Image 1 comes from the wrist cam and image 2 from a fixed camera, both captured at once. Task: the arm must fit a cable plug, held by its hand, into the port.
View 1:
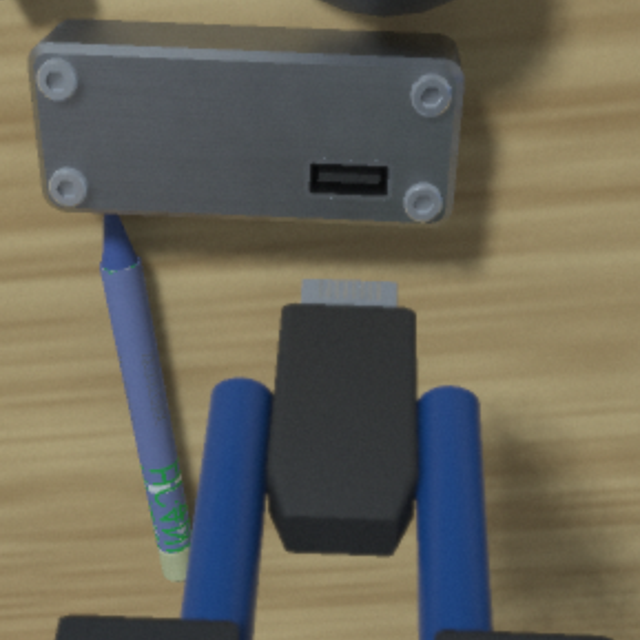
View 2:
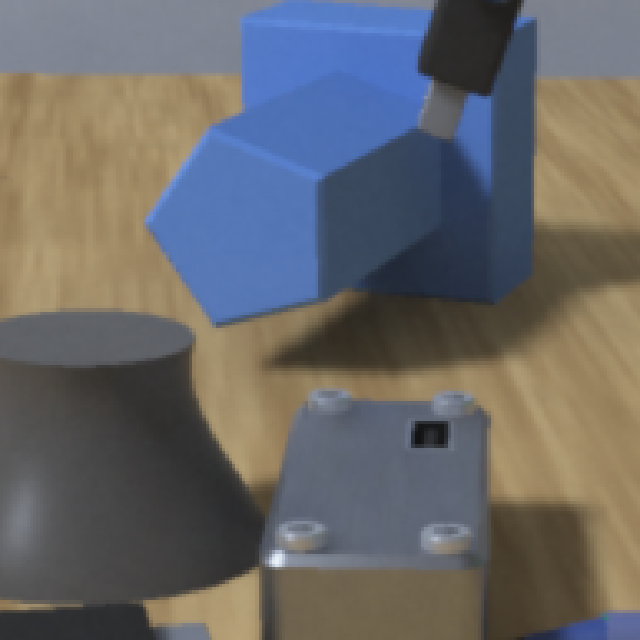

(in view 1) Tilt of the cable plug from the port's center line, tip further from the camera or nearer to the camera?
nearer
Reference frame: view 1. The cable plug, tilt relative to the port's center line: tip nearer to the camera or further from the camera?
nearer
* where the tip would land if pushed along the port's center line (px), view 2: (434, 431)
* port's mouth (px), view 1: (348, 179)
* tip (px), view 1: (349, 292)
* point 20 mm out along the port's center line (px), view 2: (430, 301)
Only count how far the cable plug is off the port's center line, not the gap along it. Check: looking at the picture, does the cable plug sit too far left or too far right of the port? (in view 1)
Too far right
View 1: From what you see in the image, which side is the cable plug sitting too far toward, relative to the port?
The right
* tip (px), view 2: (435, 128)
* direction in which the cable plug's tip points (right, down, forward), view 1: [0.04, -0.78, 0.62]
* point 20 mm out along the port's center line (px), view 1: (345, 223)
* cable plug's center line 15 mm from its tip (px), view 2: (470, 25)
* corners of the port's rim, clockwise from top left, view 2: (413, 420), (449, 421), (447, 448), (410, 448)
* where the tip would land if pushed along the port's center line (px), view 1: (356, 183)
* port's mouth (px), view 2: (430, 434)
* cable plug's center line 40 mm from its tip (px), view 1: (340, 526)
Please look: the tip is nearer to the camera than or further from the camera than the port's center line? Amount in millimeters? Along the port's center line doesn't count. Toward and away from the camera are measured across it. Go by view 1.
further, 0.5 mm
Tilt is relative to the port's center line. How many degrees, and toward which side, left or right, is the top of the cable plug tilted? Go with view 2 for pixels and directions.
19 degrees, right
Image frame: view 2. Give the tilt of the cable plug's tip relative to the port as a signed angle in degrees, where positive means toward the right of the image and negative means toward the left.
-19°
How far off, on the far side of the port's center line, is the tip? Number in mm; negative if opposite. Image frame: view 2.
+1.4
